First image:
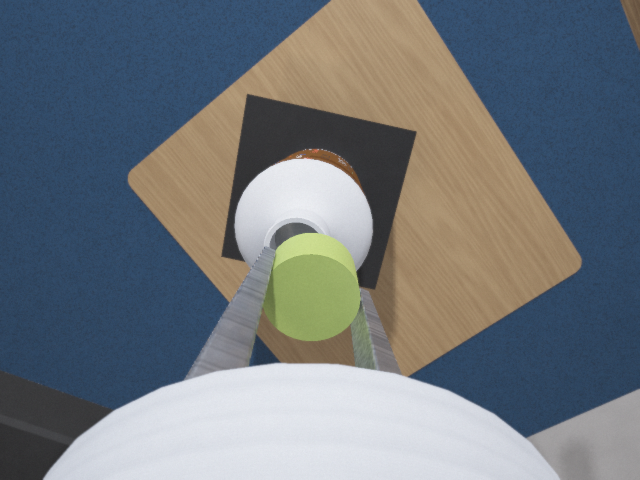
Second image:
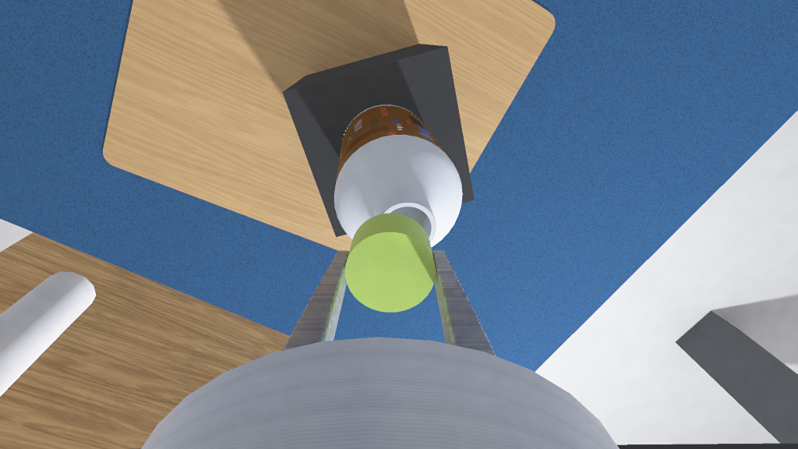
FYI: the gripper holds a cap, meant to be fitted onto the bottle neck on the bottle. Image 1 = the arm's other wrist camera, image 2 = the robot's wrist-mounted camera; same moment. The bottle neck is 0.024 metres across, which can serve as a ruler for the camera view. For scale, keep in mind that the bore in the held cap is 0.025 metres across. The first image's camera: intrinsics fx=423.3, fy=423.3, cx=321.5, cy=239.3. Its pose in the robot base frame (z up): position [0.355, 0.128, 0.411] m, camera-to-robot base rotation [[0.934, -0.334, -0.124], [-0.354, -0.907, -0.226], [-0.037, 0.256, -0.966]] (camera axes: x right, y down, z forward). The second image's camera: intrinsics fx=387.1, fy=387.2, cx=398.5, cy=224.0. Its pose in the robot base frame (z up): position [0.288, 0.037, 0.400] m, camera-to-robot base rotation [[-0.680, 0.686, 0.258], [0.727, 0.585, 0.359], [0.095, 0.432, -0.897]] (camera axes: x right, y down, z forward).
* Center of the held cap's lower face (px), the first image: [312, 273]
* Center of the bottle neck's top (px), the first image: [296, 249]
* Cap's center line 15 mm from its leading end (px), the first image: [311, 295]
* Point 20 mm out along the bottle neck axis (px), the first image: [290, 266]
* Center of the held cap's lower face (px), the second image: [391, 250]
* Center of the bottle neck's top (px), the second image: [406, 229]
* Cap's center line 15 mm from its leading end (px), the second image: [390, 270]
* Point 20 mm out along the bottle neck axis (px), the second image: [413, 255]
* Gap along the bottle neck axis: 15.9 mm
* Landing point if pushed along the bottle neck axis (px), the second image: [387, 230]
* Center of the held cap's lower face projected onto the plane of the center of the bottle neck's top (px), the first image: [314, 258]
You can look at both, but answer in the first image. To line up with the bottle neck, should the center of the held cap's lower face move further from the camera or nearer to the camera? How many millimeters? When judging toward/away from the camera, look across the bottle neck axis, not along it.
Nearer, 1.7 mm
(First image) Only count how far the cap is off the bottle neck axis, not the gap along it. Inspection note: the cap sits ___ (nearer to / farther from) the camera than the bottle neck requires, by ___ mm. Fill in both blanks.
Farther from, 1.7 mm
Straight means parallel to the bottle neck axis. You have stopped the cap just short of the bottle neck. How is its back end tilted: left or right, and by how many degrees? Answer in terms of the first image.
Right, 4°
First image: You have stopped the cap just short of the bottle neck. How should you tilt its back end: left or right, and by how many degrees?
Left, 4°
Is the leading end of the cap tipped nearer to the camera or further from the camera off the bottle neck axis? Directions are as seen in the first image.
Nearer
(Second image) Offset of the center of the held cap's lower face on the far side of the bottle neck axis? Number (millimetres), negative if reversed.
-1.5
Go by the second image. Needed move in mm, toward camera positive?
-1.5 mm
